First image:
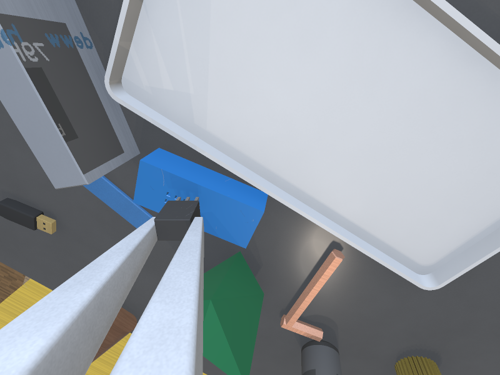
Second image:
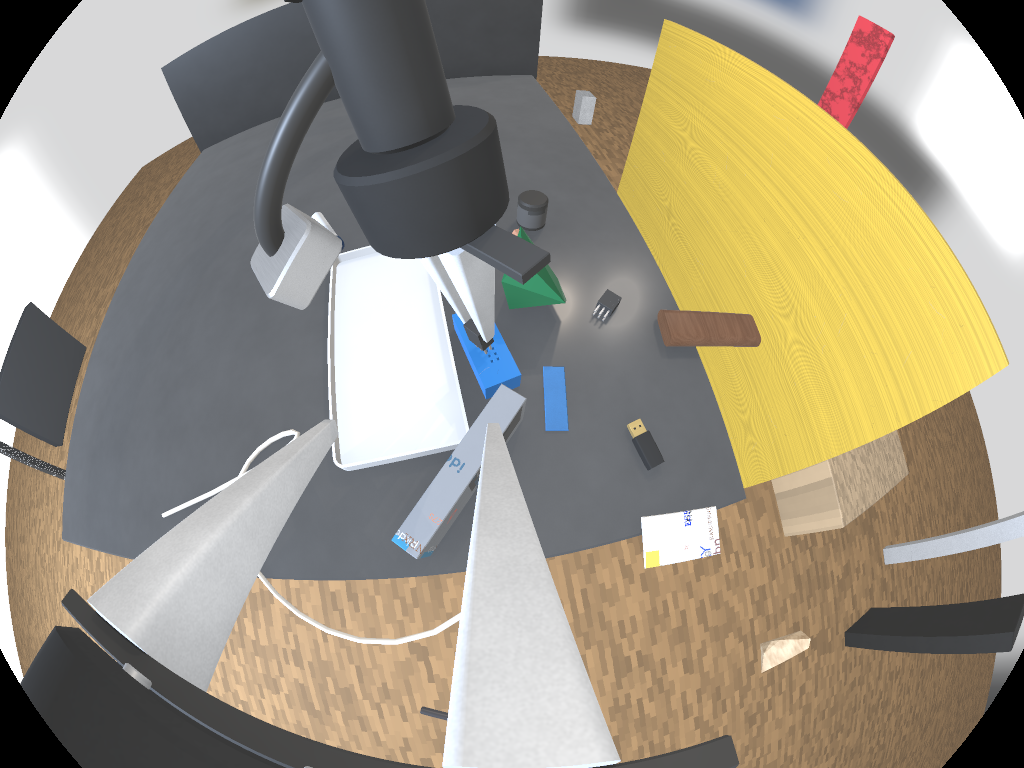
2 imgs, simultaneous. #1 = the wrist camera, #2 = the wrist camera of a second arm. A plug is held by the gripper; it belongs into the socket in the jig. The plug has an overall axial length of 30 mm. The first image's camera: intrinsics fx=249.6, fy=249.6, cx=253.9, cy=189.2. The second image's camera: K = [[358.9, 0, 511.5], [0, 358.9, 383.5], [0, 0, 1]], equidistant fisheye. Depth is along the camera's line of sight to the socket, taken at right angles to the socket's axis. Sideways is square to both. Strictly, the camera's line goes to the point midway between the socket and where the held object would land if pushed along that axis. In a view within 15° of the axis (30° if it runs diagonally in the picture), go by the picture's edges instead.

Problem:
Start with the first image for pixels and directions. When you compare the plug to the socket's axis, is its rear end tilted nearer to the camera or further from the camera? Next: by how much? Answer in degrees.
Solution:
Nearer, 9 degrees
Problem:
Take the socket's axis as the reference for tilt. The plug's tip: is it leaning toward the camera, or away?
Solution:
away
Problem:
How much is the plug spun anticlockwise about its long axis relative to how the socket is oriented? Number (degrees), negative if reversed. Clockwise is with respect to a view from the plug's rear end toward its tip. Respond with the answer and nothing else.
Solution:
22
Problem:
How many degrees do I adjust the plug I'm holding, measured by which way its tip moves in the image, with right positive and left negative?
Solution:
4°
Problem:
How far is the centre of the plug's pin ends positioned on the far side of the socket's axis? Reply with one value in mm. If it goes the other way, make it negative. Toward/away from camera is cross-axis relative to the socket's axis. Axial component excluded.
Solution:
-6.3
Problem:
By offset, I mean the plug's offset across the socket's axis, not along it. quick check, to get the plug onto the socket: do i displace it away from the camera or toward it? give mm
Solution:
away from the camera, 6.3 mm
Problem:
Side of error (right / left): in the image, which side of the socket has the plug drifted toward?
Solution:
Right
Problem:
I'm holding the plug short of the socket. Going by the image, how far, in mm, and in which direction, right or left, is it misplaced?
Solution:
6.0 mm, right
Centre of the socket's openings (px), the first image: [175, 201]
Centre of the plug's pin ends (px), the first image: [189, 202]
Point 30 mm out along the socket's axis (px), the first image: [148, 233]
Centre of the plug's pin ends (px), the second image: [484, 347]
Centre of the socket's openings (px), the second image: [492, 354]
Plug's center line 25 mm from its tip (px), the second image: [477, 329]
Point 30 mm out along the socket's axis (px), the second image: [492, 333]
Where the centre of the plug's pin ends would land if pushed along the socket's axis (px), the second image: [484, 348]
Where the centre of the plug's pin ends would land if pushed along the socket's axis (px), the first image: [189, 200]
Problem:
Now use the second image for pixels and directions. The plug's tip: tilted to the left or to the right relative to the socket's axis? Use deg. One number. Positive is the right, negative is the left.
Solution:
9
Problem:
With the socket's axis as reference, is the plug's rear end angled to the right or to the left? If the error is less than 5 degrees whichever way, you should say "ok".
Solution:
Left
